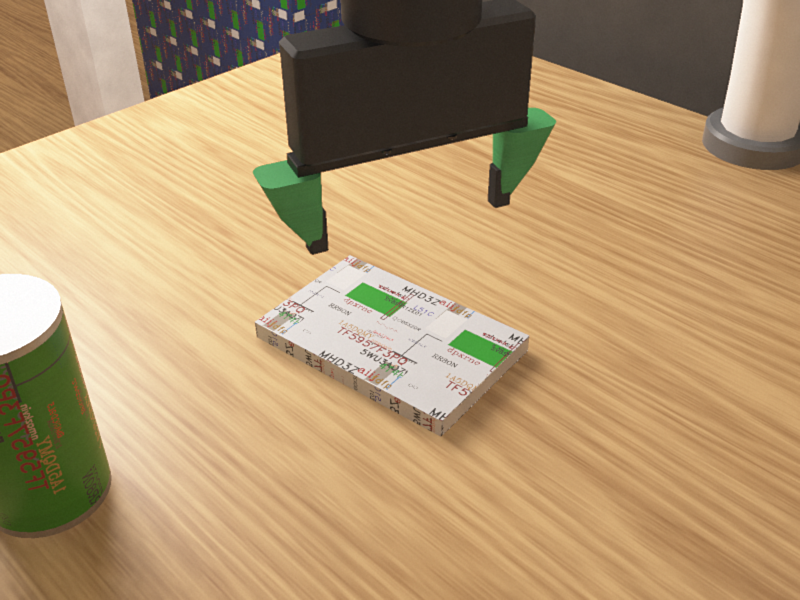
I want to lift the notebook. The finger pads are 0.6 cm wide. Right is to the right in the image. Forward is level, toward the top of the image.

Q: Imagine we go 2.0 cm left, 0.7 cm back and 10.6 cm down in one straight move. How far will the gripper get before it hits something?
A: All the way
